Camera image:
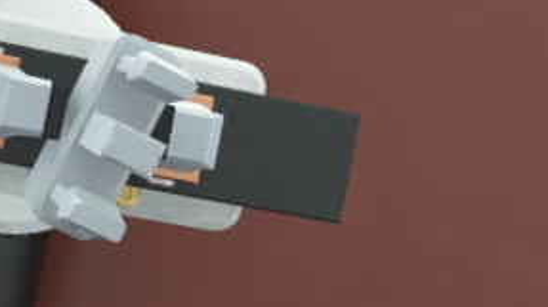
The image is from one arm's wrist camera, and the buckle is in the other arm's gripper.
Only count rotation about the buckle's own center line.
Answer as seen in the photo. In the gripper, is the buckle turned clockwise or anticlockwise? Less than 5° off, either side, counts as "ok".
Clockwise
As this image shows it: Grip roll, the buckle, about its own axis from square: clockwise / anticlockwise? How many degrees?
Clockwise, 16°
